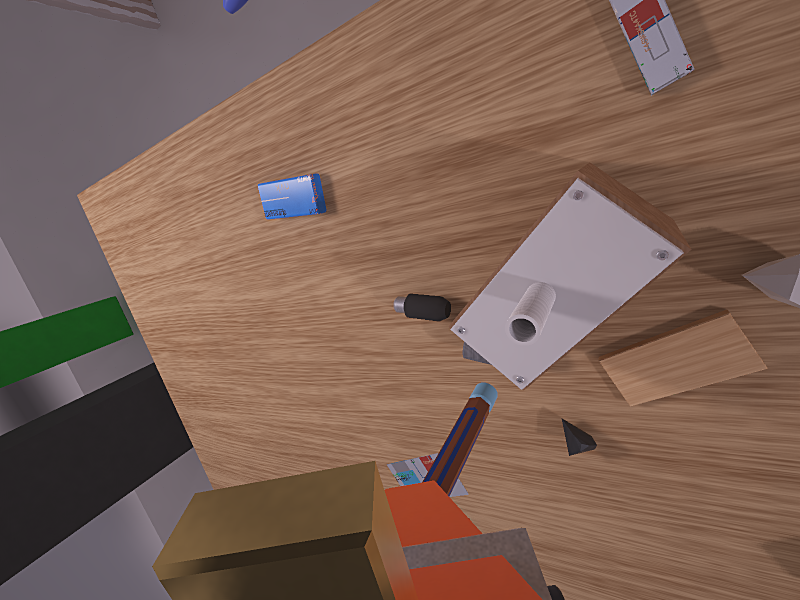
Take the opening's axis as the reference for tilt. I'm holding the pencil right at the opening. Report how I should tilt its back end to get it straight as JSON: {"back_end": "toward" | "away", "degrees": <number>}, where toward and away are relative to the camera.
{"back_end": "toward", "degrees": 4}
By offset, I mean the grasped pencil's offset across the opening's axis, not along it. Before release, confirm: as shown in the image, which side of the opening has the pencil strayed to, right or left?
Left
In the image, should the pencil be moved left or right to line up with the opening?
Right
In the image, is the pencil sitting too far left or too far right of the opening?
Left
